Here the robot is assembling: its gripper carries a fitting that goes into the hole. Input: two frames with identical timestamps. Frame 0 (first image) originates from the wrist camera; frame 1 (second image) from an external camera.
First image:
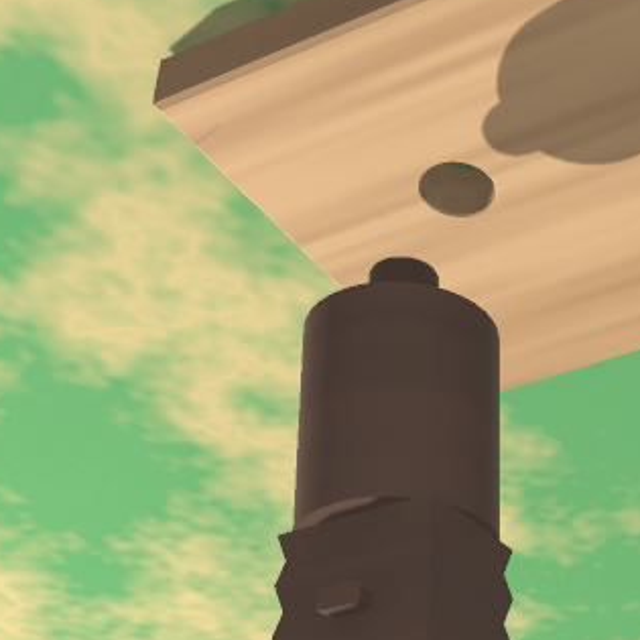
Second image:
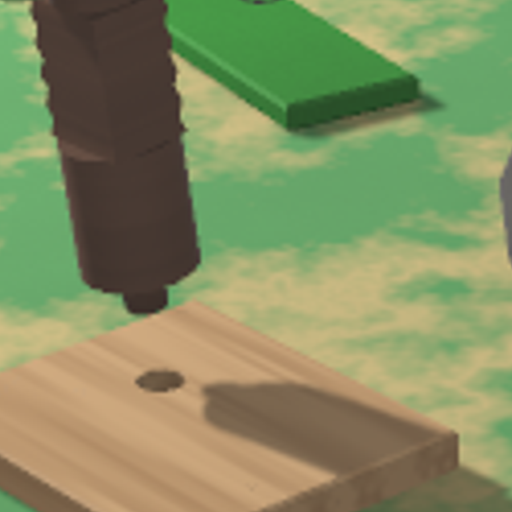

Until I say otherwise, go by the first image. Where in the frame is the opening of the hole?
(457, 190)
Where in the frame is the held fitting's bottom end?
(404, 276)
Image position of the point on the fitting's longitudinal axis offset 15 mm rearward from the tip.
(398, 477)
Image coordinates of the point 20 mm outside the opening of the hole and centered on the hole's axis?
(439, 433)
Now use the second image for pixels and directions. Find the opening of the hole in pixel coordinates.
(161, 380)
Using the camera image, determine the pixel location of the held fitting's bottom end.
(146, 305)
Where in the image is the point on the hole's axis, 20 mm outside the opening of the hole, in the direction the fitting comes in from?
(150, 199)
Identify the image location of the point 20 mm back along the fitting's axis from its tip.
(118, 129)
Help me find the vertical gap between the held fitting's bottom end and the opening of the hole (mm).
7.0
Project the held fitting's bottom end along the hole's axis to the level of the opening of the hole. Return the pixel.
(150, 367)
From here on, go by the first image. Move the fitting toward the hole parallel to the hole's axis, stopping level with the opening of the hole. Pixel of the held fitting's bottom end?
(411, 195)
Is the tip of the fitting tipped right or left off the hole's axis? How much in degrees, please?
3 degrees left
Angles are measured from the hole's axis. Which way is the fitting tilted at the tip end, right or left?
Left
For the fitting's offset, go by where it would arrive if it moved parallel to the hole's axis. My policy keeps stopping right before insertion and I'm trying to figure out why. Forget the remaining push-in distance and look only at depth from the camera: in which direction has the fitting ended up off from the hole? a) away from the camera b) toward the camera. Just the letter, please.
a
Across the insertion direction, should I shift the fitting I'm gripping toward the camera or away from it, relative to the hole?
I should shift it toward the camera.
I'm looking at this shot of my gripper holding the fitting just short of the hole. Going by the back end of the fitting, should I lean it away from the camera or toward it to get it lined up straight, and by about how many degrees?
Toward the camera, 5°
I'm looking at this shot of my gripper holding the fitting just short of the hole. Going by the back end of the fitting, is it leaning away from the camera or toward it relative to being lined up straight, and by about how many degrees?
Away from the camera, 5°
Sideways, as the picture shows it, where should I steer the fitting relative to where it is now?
Further right
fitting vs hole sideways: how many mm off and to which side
3.0 mm, left
